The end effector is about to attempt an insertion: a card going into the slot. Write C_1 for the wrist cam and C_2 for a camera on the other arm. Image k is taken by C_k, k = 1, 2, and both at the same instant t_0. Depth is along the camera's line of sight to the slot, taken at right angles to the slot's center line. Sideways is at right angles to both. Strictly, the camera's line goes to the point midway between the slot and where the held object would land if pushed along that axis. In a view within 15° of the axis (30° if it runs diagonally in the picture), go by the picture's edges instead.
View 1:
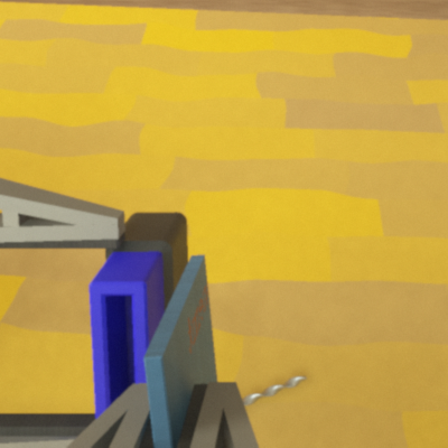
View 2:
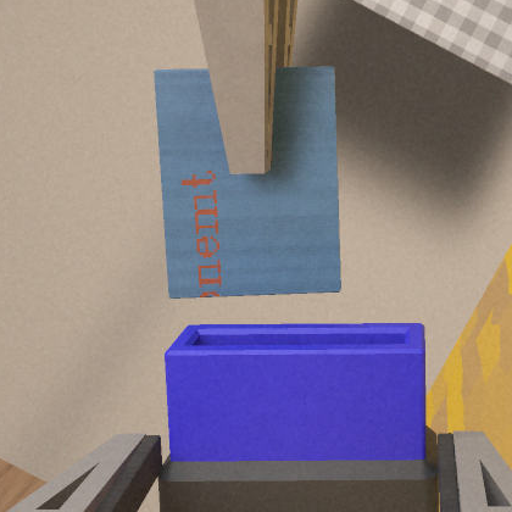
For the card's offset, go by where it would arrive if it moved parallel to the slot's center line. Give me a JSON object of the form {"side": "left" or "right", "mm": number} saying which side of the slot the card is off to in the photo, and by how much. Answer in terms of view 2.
{"side": "left", "mm": 5.5}

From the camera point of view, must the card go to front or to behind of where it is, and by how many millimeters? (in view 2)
To front, 15.3 mm

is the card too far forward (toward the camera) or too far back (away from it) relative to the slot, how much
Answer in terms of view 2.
too far back, 15.3 mm

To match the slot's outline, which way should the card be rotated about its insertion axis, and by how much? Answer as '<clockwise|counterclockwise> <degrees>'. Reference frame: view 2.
clockwise 4.3

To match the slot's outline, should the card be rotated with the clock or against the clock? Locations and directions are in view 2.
with

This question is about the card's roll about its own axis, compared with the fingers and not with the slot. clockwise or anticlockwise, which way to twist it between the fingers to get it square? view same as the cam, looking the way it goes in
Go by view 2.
clockwise

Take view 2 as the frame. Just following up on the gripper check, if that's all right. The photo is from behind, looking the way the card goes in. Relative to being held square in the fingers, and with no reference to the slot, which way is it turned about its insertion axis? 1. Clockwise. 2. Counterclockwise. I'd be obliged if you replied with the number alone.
2

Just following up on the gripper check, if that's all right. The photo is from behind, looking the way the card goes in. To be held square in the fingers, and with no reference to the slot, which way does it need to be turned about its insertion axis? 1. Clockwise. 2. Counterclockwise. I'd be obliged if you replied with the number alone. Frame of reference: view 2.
1
